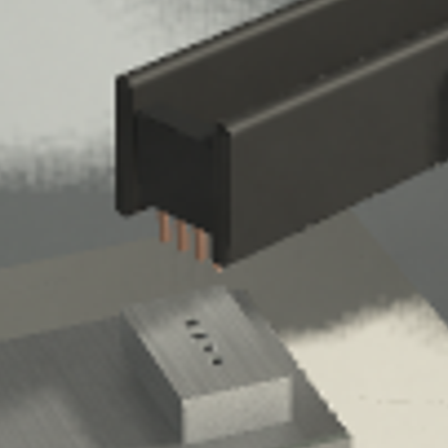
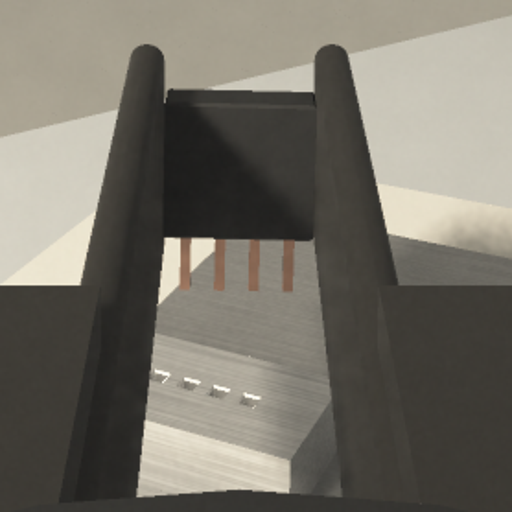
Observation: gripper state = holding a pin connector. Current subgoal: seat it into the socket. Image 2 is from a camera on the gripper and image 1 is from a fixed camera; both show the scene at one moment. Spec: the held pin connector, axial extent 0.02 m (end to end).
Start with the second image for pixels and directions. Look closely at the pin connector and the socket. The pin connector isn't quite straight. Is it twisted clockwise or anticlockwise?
anticlockwise
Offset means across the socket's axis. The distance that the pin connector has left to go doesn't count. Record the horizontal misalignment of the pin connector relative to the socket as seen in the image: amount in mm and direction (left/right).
3.3 mm right
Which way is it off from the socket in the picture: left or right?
Right
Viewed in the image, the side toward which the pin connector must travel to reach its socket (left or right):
Left
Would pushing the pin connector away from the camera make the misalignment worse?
No
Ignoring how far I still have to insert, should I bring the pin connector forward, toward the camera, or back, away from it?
I should bring it back.
